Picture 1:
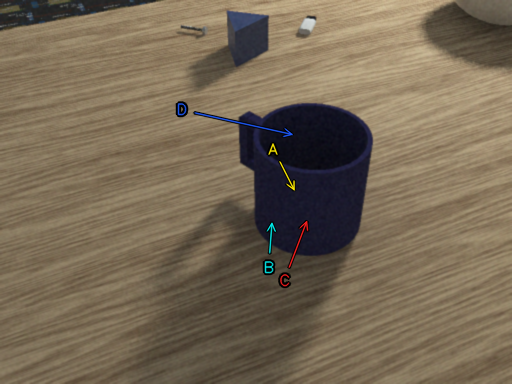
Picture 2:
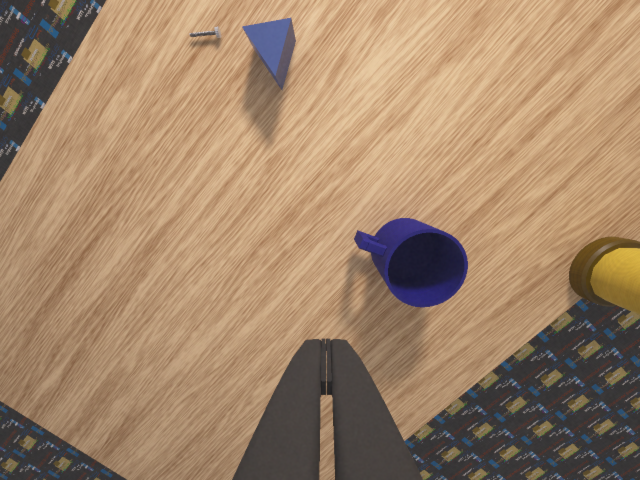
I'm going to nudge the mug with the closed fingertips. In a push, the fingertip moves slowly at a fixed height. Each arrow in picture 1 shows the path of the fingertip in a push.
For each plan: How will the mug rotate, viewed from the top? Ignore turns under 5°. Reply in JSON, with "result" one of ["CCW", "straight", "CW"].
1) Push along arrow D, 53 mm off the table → {"result": "CW"}
